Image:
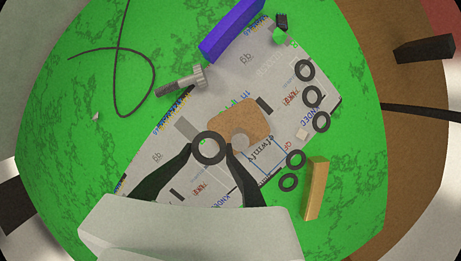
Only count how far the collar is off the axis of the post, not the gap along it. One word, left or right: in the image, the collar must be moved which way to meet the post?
right
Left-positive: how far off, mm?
36 mm
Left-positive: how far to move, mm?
-36 mm
